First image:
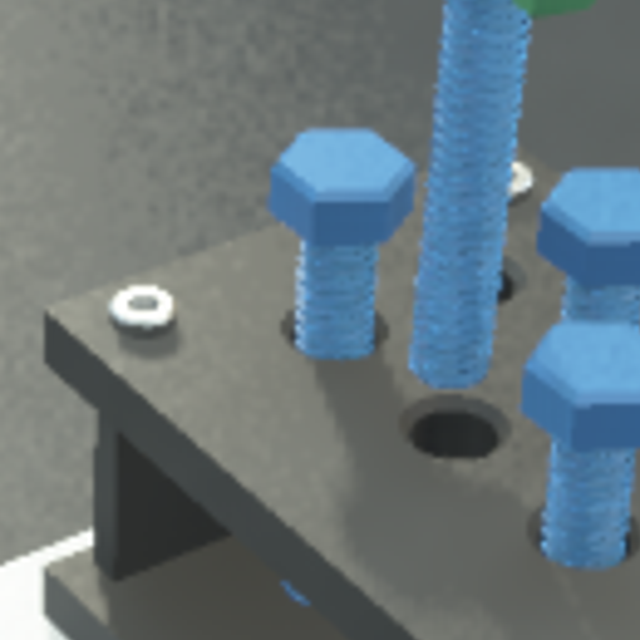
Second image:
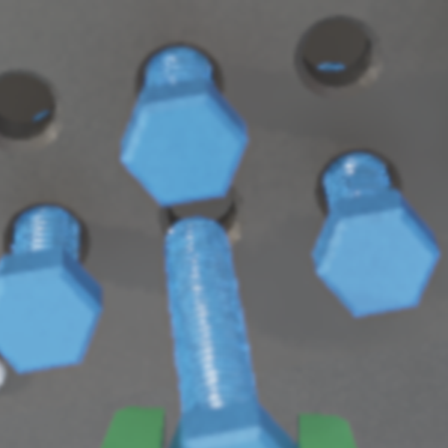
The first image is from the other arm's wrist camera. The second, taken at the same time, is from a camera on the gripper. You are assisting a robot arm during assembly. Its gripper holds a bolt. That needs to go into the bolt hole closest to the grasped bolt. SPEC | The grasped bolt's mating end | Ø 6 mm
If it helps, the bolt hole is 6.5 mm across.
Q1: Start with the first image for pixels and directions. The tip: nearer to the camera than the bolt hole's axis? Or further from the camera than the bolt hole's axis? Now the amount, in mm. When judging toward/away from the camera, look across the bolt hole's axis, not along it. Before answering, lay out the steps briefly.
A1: The first image: tip at [448, 367], bolt hole at [454, 427]
The second image: tip at [196, 245], bolt hole at [202, 216]
Let g be the gap along the axis, d the offset away from the first image's camera, and s the offset to the right in the first image
s ≈ -0.8 mm
In the first image it looks 4.2 mm out along the axis: 0.81 g + 0.59 d = 4.2
In the second image it looks 2.5 mm out along the axis: 0.44 g - 0.53 d - 0.72 s = 2.5
Solving: g = 4.9 mm, d = 0.4 mm
=> 0.4 mm further
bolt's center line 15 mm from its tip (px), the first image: [467, 195]
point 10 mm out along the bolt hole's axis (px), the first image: [464, 313]
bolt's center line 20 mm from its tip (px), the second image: [212, 355]
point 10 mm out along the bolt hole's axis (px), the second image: [207, 266]
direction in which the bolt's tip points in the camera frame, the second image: [-0.08, -0.26, 0.96]
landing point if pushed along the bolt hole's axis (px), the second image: [194, 220]
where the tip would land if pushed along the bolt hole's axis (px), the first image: [444, 422]
